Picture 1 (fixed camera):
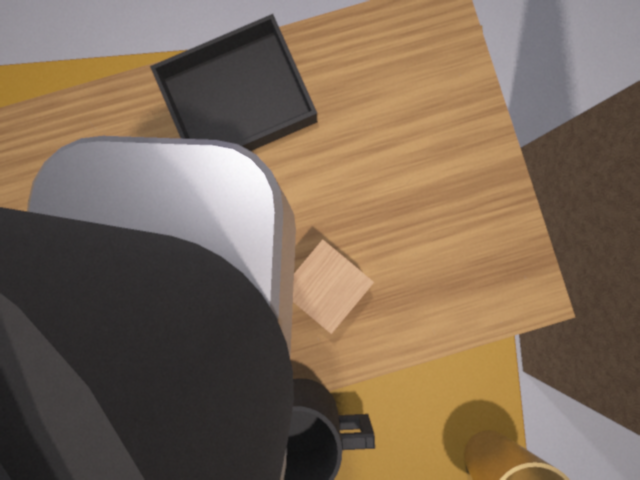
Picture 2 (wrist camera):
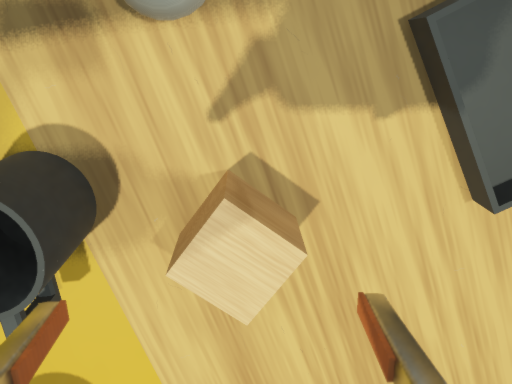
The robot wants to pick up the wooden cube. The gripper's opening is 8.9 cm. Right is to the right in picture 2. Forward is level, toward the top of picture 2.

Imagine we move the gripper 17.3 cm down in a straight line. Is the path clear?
No.
